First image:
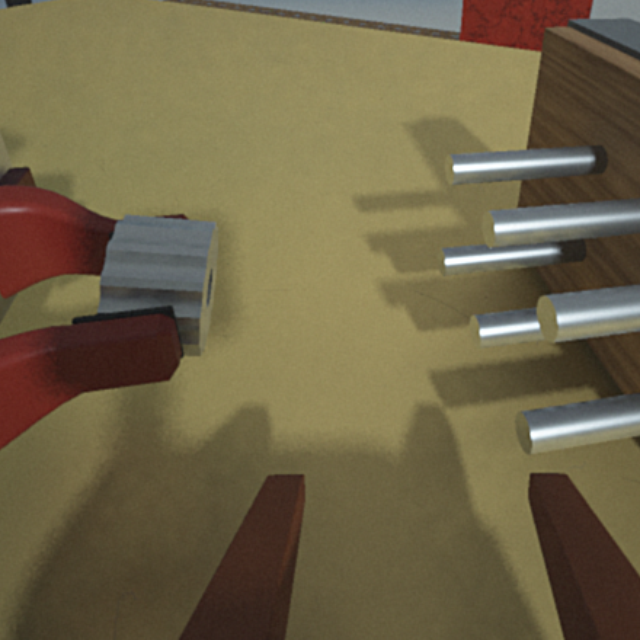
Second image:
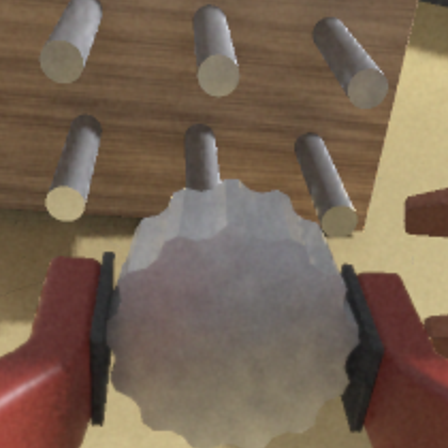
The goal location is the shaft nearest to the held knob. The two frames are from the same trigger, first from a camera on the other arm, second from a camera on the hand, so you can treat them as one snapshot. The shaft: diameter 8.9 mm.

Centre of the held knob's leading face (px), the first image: [209, 288]
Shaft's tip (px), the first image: [488, 229]
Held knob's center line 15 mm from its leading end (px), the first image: [140, 283]
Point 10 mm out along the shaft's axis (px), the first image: [448, 232]
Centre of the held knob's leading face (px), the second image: [228, 283]
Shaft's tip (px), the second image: [218, 76]
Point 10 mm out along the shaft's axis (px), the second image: [221, 90]
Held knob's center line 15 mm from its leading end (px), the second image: [230, 330]
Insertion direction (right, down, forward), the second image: [-0.07, -0.56, 0.83]
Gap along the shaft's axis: 66.3 mm
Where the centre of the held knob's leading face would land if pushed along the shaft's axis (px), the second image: [209, 120]
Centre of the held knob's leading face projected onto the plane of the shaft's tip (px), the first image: [482, 260]

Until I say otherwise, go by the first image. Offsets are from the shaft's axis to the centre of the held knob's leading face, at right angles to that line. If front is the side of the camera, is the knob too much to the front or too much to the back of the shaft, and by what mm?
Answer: Too much to the back, 6.6 mm.

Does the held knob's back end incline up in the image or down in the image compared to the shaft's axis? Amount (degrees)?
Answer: Up, 10°

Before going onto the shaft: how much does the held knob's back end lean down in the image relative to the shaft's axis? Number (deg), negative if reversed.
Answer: -10

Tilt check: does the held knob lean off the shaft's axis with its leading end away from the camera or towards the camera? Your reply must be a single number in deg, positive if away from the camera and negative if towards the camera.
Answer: 2

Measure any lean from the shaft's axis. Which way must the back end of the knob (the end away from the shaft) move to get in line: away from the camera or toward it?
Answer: Away from the camera

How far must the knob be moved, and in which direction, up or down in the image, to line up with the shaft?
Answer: 7.5 mm up

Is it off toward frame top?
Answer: No

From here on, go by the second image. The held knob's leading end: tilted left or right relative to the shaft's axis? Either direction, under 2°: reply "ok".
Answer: ok

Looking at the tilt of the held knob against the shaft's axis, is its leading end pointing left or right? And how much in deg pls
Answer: Right, 1°
